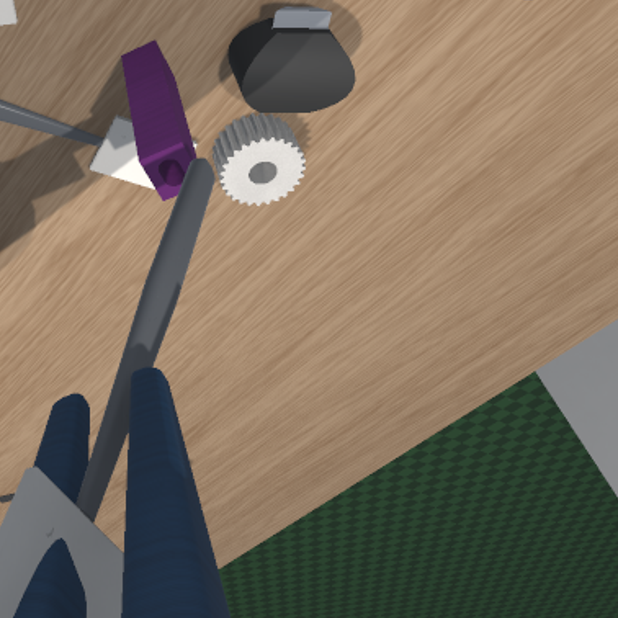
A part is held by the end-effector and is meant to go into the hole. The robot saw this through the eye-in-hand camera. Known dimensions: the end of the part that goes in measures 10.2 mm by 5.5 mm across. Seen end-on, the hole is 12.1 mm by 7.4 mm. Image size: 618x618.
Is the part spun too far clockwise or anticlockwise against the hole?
anticlockwise
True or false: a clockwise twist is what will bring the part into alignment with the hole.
True
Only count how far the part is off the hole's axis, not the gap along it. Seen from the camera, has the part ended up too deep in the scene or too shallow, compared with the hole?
Too shallow
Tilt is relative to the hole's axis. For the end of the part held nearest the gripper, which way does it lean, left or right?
left
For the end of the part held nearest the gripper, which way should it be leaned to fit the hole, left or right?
right
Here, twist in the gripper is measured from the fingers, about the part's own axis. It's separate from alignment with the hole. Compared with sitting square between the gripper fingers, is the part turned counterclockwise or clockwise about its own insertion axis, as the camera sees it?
Counterclockwise
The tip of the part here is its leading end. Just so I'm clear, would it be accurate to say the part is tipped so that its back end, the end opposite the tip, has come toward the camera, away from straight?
Yes
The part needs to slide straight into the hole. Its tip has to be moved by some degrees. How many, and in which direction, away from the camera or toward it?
9 degrees, toward the camera.
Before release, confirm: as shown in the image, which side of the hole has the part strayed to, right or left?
Right
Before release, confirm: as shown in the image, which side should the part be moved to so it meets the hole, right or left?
Left
